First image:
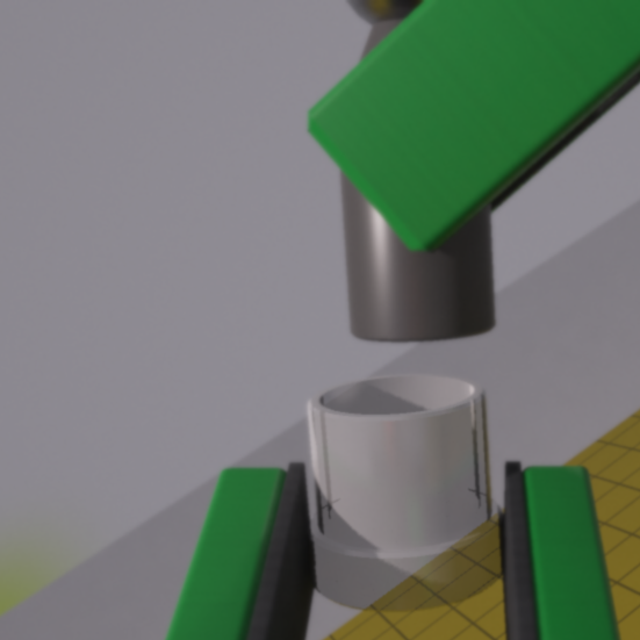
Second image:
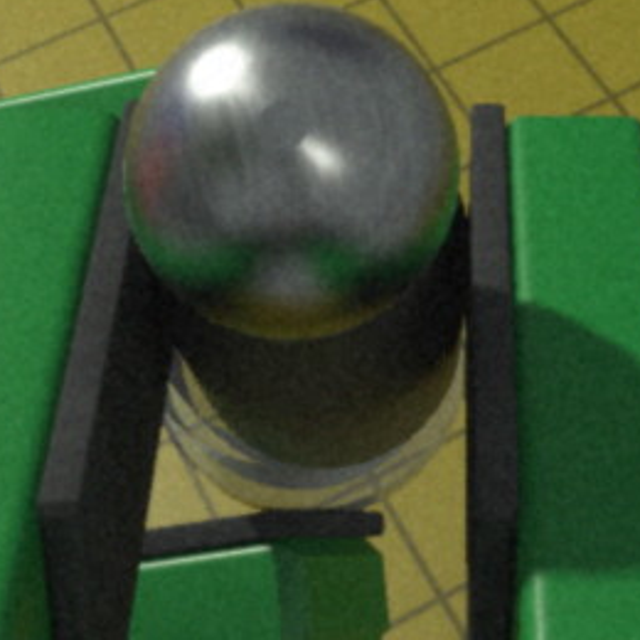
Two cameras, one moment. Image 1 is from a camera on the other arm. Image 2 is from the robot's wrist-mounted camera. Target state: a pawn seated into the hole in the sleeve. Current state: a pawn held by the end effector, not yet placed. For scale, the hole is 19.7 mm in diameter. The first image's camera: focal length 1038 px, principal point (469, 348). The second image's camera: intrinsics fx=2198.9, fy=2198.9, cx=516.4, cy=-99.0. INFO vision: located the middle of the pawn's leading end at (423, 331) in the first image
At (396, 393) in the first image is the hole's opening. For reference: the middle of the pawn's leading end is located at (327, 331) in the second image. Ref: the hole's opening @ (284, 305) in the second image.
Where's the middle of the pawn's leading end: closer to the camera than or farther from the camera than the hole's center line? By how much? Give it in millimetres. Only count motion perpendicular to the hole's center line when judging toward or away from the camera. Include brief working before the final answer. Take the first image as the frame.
The first image: leading end at (423, 331), hole at (396, 393)
The second image: leading end at (327, 331), hole at (284, 305)
Let g be the gap along the axis, d the offset away from the first image's camera, and s the offset to the right in the first image
s ≈ 3.9 mm
In the first image it looks 7.8 mm out along the axis: 0.97 g + 0.24 d = 7.8
In the second image it looks 1.7 mm across the axis (right is positive): 0.94 d - 0.33 s = 1.7
Solving: g = 7.3 mm, d = 3.2 mm
So: Farther, 3.2 mm
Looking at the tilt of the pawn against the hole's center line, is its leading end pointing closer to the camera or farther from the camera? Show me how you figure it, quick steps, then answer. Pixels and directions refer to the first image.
If it were straight, the pawn would be seen about 79° from end-on
It's seen about 82° from end-on
Its rear end leans 82 - 79 = 3° farther from the camera, so its leading end points closer to the camera
So: Closer
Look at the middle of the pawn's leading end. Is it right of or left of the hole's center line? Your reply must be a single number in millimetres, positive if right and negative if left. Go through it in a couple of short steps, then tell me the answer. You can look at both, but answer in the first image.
Leading end at (423, 331), hole at (396, 393)
Gap along the axis ≈ 7.2 mm
Pushed straight in, it lands at (426, 385)
Its miss has a component of 30.3 px right
Scale that way ≈ 7.76 px/mm
Offset = 30.3 / 7.76 = 3.9 mm
So: 3.9
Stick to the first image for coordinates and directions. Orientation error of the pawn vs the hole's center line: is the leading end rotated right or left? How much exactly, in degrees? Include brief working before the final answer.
Leading end at (423, 331)
30 mm back along its center line: (410, 93)
If it were straight, that would be at (408, 93)
The difference has a component of 2.6 px right
At about 8.07 px/mm, that's 2.6 / 8.07 = 0.3 mm
Its rear end leans asin(0.3 / 30) = 1° that way, so its leading end points left
So: Left, 1°
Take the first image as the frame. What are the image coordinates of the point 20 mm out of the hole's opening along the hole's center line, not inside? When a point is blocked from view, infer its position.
(386, 237)
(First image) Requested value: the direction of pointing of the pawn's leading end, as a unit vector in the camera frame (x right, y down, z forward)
[0.05, 0.99, 0.16]
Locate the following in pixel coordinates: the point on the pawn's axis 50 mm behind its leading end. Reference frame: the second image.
(287, 146)
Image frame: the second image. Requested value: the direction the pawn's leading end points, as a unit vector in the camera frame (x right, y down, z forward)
[-0.04, 0.36, 0.93]
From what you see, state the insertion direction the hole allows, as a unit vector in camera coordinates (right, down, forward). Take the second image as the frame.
[0.00, 0.36, 0.93]
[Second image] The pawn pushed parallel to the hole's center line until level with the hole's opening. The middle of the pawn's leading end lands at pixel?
(336, 349)
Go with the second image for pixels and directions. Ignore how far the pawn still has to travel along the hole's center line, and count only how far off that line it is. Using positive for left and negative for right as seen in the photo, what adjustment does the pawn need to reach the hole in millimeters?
+3.9 mm
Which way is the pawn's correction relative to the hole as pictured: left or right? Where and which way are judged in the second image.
Left
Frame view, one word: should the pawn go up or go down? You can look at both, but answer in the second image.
up
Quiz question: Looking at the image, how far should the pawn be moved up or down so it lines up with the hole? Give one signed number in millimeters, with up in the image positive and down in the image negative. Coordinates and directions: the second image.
+3.3 mm
